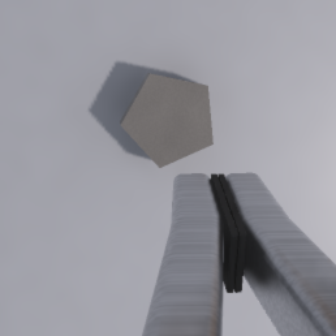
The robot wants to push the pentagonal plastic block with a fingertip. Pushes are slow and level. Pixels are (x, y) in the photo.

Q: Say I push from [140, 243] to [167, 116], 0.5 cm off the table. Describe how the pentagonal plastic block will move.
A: It slides along with almost no turn.

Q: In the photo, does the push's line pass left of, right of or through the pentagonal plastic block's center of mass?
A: Through it
